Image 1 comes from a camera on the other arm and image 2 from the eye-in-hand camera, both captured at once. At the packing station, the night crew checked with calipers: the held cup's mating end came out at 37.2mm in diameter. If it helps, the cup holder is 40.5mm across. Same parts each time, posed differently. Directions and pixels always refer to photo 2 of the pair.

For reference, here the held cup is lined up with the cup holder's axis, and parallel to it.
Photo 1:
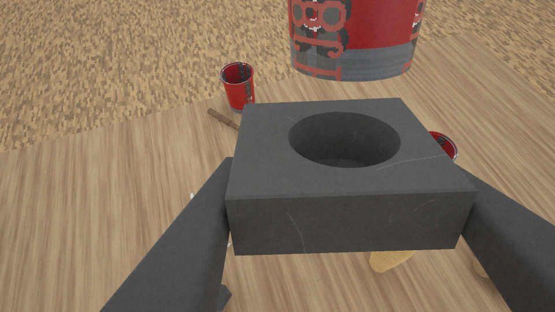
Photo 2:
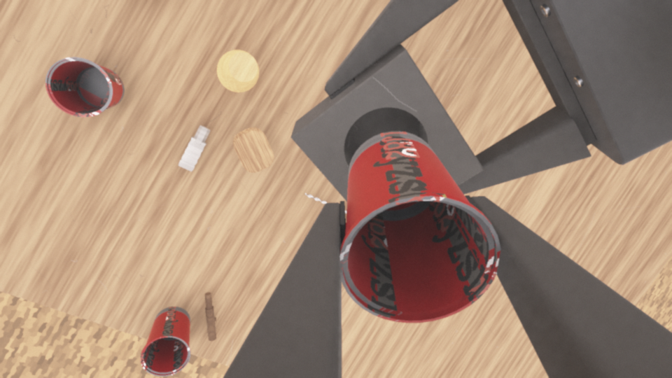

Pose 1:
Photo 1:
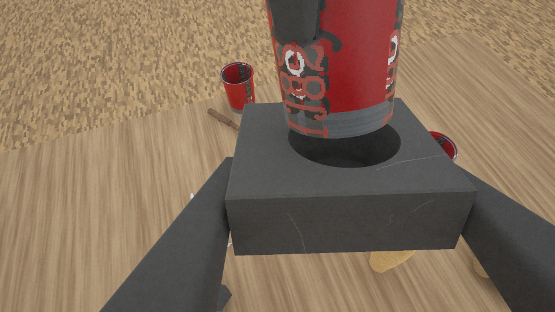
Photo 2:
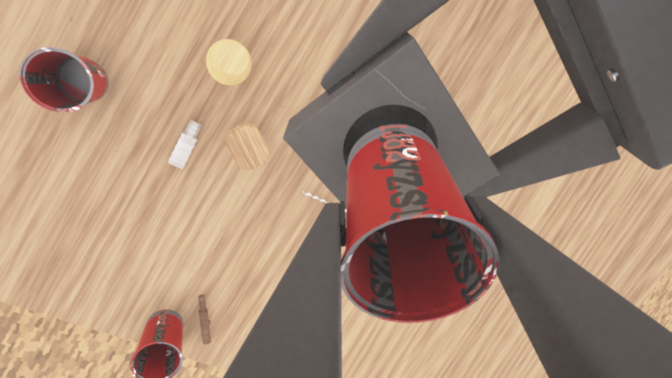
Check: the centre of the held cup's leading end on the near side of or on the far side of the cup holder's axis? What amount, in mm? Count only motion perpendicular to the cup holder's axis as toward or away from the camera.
2.7 mm to the far side

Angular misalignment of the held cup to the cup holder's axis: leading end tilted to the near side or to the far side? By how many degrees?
6° to the near side
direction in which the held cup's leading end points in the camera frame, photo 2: [0.00, -0.58, 0.82]

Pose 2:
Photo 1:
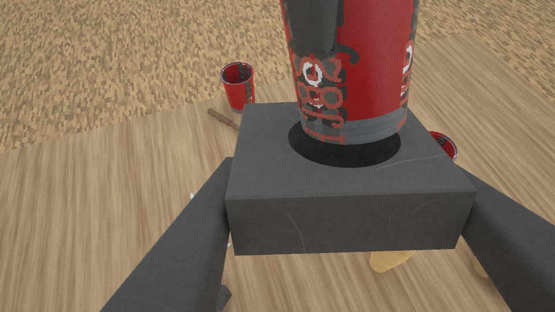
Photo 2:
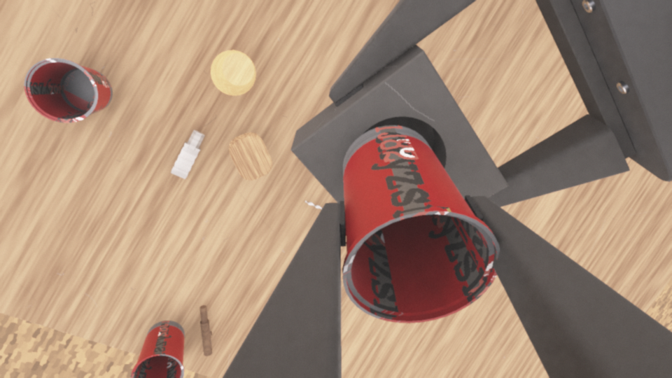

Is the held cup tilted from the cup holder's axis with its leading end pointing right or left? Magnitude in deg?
1° left

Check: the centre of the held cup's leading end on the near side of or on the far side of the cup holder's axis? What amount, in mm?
2.2 mm to the near side

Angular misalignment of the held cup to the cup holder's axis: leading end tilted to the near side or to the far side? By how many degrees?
7° to the near side
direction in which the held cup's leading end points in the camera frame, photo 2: [-0.05, -0.56, 0.83]
